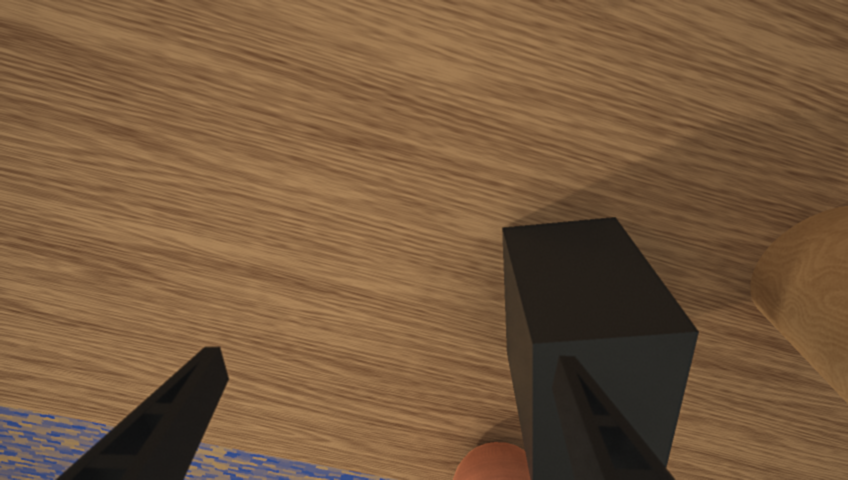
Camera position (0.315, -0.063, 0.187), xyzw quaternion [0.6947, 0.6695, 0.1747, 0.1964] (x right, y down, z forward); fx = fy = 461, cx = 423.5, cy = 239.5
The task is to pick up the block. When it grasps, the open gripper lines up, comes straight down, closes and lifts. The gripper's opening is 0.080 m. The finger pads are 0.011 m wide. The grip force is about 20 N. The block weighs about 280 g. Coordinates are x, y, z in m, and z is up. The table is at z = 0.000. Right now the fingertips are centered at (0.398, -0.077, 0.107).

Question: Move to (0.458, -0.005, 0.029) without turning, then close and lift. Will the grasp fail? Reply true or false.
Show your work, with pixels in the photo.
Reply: Open fingertips: (484, 330) and (663, 335)
Their height above the table: 0.029 m
Way in: clear.
The fingers overlap it by 0.048 m from their tips.
Width at the pads: 0.053 m
Once gripped, the pads press on it about 5° from head-on.
Weight: about 280 g
Center of mass: (576, 345), 0.003 m horizontally from the middle of where it's gripped
The pads can hold that.
Answer: false
